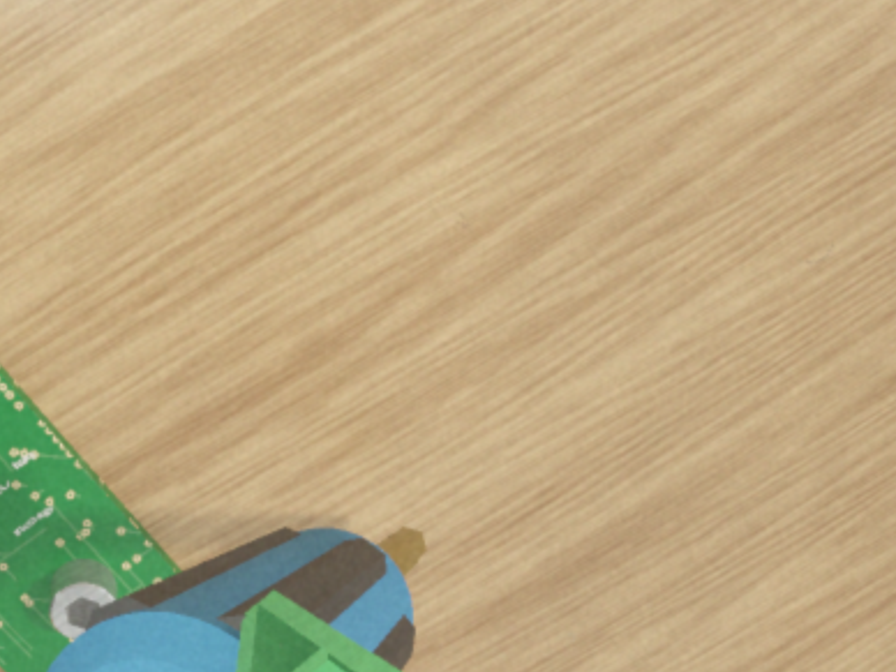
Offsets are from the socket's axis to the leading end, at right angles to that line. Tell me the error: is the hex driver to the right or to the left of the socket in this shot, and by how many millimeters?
To the right, 60.2 millimeters
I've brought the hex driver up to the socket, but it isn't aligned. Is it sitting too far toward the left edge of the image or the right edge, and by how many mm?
The right edge, 60.2 mm
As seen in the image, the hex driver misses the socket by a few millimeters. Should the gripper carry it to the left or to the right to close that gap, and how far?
To the left, 60.2 mm
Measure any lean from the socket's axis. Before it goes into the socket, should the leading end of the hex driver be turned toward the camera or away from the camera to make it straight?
toward
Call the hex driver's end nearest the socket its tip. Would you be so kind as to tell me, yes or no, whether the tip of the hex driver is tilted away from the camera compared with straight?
Yes
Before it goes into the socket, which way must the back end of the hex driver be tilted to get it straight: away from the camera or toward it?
The back end must be tilted 27° away from the camera.
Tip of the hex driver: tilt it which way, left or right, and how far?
17° to the left
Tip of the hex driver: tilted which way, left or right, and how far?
17° to the right
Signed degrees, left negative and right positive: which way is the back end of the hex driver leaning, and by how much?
-17°
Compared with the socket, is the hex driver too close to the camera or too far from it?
Too close
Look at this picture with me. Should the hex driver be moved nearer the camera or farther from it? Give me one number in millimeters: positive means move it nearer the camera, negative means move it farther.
-2.1 mm
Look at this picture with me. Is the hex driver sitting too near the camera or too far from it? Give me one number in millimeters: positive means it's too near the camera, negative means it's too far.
+2.1 mm
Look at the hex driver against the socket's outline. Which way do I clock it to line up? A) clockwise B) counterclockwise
A
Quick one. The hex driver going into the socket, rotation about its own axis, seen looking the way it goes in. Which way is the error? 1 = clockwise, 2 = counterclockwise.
2
